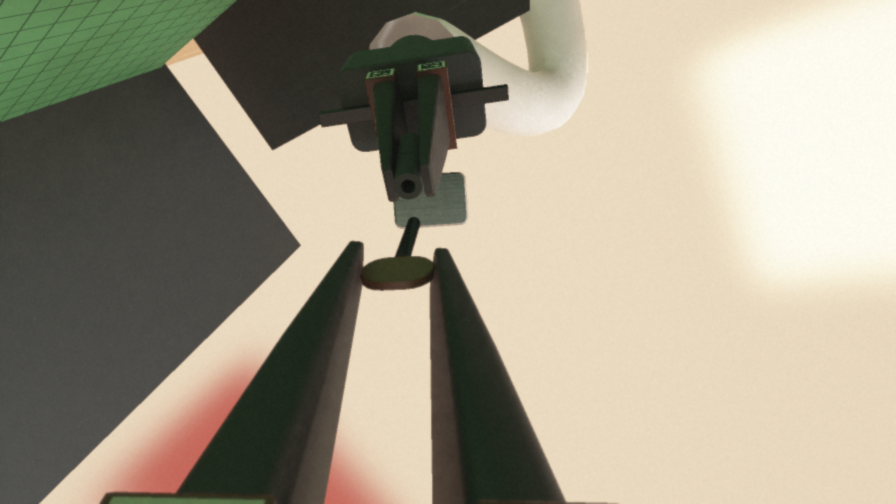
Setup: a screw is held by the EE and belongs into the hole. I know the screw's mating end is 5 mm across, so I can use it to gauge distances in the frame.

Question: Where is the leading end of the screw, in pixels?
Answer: (414, 222)
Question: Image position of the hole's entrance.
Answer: (408, 186)
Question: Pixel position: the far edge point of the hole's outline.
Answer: (407, 193)
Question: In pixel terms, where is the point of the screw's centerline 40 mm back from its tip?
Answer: (396, 276)
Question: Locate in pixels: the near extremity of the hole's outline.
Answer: (408, 179)
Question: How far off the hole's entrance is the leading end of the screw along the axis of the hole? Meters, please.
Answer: 0.0240 m
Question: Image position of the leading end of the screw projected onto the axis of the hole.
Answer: (406, 215)
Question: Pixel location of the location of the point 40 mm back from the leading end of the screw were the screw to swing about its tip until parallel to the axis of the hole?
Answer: (411, 290)
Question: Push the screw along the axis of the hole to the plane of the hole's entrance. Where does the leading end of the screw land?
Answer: (415, 193)
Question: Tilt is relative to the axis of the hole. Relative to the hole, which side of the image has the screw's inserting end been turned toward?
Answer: Right
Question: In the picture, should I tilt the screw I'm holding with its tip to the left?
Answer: Yes
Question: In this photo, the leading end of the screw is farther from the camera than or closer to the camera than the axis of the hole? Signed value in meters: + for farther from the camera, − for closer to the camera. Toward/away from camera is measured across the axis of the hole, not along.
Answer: 0.0029
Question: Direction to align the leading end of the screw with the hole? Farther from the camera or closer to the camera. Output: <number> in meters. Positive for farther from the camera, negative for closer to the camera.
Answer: -0.0029
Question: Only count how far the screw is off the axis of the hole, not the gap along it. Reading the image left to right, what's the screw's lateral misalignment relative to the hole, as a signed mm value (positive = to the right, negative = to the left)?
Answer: +3.0 mm
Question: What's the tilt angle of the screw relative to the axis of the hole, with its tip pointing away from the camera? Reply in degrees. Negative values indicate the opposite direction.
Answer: 6
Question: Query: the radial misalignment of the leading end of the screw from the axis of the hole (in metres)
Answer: 0.0041 m
